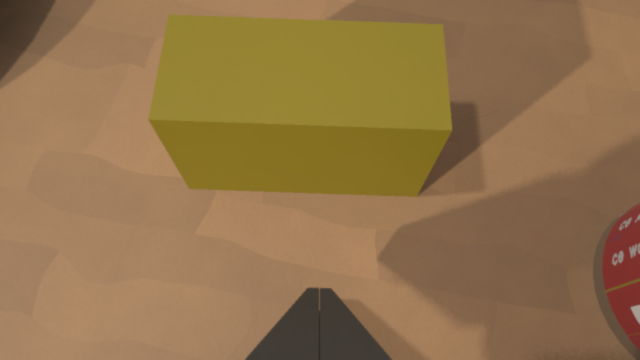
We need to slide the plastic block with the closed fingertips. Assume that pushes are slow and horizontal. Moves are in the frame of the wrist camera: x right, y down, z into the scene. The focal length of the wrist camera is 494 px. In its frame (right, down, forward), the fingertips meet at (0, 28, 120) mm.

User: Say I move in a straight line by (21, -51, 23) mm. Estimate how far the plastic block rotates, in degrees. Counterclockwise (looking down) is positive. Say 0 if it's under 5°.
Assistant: 35

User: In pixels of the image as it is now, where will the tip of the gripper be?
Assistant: (393, 99)
